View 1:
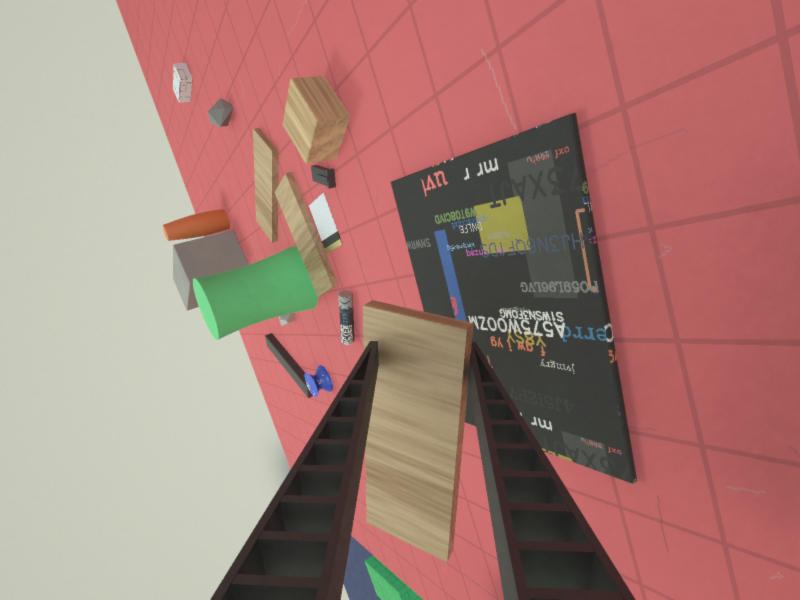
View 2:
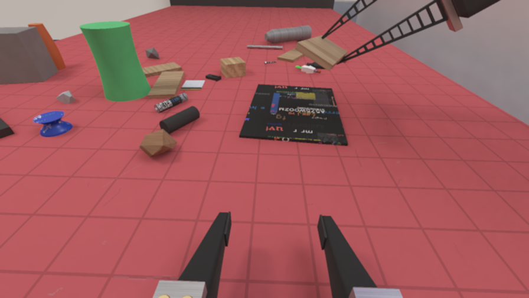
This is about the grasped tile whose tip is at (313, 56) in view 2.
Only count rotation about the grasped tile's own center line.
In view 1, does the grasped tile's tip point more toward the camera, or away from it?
Away
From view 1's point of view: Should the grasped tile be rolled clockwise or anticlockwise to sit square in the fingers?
Anticlockwise
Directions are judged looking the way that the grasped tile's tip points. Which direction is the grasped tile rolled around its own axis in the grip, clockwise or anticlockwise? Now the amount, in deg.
Clockwise, 26 degrees
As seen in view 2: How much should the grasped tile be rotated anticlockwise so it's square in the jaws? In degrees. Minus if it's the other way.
-26
